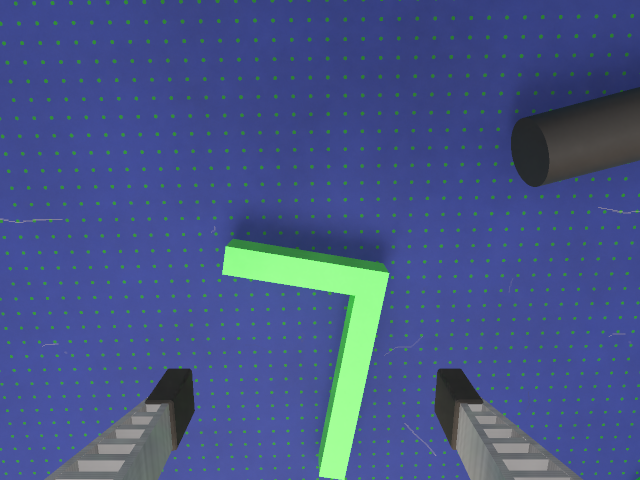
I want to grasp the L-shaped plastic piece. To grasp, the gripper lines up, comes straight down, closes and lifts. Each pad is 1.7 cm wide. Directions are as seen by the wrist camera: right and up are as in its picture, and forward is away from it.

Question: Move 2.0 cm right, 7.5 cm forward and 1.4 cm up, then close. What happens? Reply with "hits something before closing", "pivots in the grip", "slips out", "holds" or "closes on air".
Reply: holds

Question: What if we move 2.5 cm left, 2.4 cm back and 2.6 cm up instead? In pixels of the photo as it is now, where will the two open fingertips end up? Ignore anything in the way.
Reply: (94, 341) and (381, 341)

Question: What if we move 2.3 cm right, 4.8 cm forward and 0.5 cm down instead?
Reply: (269, 363) and (452, 363)

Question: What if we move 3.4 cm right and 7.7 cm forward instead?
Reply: (293, 340) and (454, 340)

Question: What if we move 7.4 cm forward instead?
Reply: (234, 341) and (397, 341)

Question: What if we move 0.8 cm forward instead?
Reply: (200, 383) and (429, 383)

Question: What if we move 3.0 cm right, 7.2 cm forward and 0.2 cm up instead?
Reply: (286, 338) and (450, 339)

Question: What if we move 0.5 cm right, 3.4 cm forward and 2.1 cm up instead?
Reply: (226, 320) and (424, 320)
